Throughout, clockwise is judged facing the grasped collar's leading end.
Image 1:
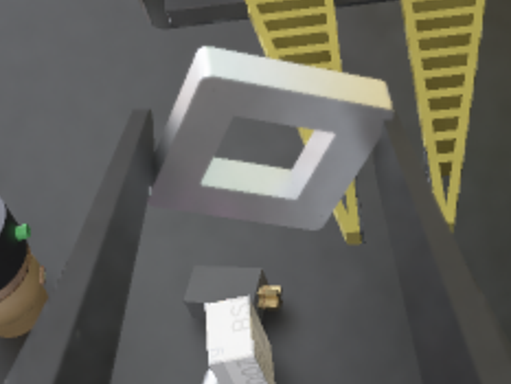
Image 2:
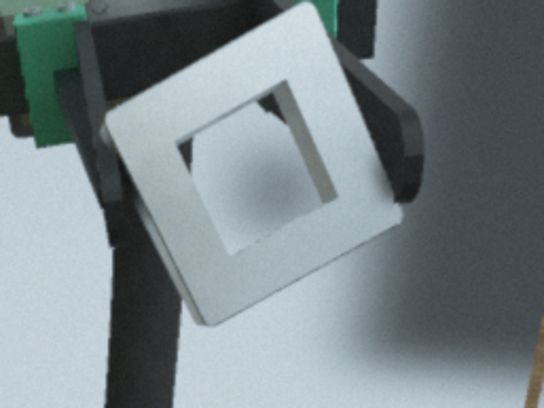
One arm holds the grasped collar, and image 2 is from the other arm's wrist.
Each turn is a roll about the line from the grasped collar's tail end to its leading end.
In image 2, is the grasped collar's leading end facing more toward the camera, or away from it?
toward

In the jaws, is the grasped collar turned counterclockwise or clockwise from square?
counterclockwise
